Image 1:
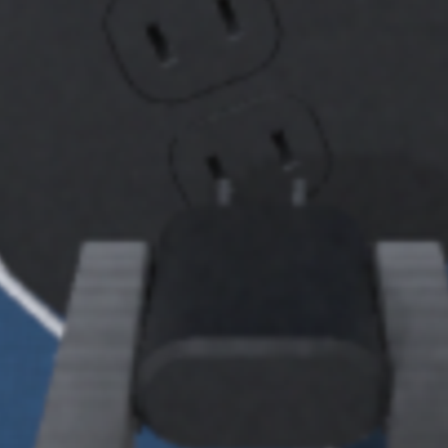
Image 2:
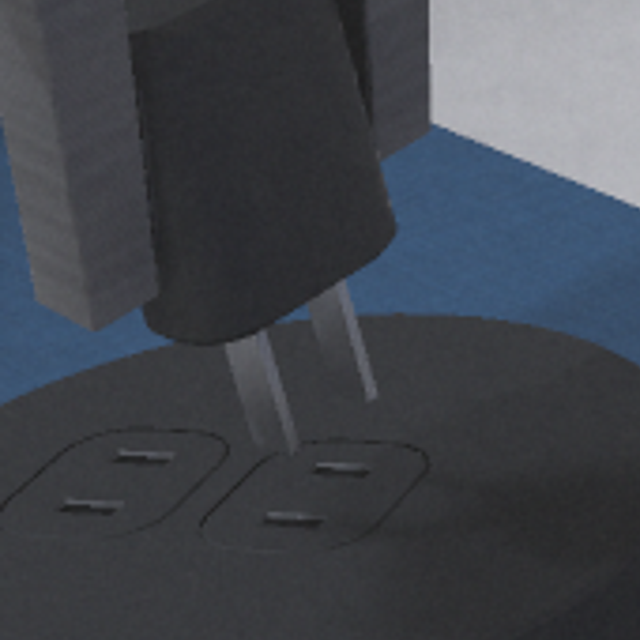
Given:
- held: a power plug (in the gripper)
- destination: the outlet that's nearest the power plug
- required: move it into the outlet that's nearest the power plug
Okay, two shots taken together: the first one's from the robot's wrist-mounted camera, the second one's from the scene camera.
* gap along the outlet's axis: 9.6 mm
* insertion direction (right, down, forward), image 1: [-0.09, -0.51, 0.86]
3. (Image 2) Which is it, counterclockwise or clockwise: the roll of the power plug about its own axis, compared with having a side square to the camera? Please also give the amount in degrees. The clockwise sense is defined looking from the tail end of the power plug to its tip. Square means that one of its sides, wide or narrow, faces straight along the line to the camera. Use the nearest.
36 degrees counterclockwise
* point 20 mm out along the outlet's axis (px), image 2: (288, 345)
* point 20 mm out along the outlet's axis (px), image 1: (260, 218)
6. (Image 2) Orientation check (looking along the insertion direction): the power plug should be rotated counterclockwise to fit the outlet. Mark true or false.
True
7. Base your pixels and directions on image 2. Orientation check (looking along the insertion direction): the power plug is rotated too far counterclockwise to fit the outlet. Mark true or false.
False
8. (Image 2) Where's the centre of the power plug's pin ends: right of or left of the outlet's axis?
right
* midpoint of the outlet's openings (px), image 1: (250, 162)
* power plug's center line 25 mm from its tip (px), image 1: (261, 268)
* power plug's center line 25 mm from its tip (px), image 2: (263, 237)
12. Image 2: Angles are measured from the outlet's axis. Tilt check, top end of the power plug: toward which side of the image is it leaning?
Left
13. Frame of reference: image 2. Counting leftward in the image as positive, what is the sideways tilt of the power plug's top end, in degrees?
5°
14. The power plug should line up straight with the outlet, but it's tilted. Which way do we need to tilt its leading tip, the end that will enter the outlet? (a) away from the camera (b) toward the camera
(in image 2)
b
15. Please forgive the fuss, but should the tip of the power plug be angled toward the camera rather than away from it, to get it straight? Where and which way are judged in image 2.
Yes
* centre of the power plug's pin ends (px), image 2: (317, 422)
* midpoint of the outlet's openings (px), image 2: (316, 494)
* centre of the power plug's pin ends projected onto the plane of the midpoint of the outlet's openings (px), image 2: (330, 492)
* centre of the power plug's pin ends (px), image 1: (261, 193)
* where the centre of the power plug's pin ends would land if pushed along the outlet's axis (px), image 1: (257, 167)
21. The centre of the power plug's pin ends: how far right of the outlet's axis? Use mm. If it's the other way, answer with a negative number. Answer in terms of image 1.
1.0
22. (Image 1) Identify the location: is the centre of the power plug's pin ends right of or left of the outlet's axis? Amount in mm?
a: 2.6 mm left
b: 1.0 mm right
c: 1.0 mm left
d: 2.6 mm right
b
